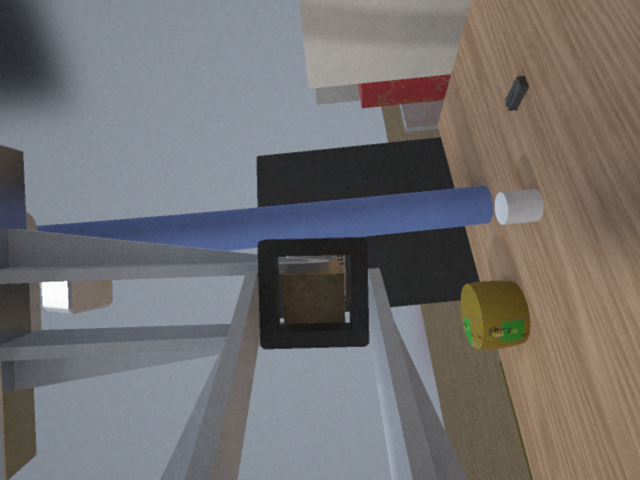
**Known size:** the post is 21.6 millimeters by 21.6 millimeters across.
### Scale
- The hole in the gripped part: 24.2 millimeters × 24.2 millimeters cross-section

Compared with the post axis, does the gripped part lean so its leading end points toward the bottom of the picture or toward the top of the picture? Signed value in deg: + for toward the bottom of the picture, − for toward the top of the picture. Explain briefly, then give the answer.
Leading end at (314, 288)
10 mm back along its center line: (313, 292)
If it were straight, that would be at (313, 292)
The difference has a component of 0.0 px toward the top of the picture
At about 3.07 px/mm, that's 0.0 / 3.07 = 0.0 mm
Its back end leans asin(0.0 / 10) = 0° that way
Answer: 0
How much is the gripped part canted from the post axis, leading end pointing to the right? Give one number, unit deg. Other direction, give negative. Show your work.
Leading end at (314, 288)
10 mm back along its center line: (313, 292)
If it were straight, that would be at (313, 292)
The difference has a component of 0.1 px to the right
At about 3.08 px/mm, that's 0.1 / 3.08 = 0.0 mm
Its back end leans asin(0.0 / 10) = 0° that way
Answer: 0
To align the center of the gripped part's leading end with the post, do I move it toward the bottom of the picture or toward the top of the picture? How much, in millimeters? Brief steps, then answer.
Leading end at (314, 288), post at (314, 305)
Gap along the axis ≈ 1.1 mm
Pushed straight on, it lands at (314, 288)
Its miss has a component of 16.9 px toward the top of the picture
Scale that way ≈ 2.85 px/mm
Offset = 16.9 / 2.85 = 5.9 mm
Answer: 5.9 mm down
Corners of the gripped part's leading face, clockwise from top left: (262, 239), (363, 236), (365, 337), (265, 340)
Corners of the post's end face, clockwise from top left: (282, 275), (344, 273), (345, 334), (284, 336)
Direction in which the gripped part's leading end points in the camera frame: [-0.01, -0.03, 1.00]
